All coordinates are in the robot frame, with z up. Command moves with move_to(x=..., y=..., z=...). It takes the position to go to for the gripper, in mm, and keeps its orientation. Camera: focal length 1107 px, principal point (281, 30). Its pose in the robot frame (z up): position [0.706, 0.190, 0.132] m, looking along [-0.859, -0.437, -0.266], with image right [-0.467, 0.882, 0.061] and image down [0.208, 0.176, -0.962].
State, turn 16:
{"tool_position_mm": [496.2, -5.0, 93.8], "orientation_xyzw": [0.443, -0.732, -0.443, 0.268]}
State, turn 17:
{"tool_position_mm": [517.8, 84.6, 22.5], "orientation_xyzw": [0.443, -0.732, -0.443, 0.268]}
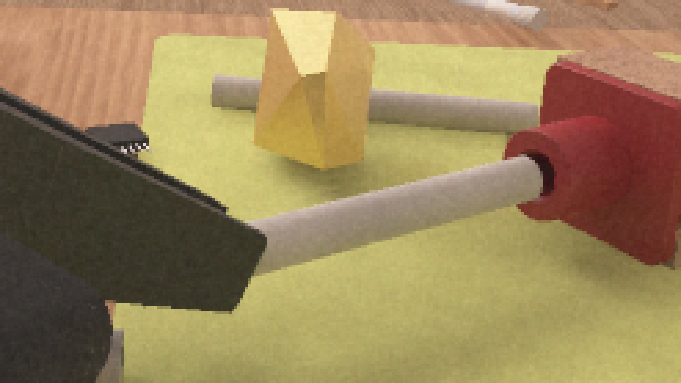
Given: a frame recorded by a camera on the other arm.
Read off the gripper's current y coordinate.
84.6
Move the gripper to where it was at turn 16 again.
move_to(x=496.2, y=-5.0, z=93.8)
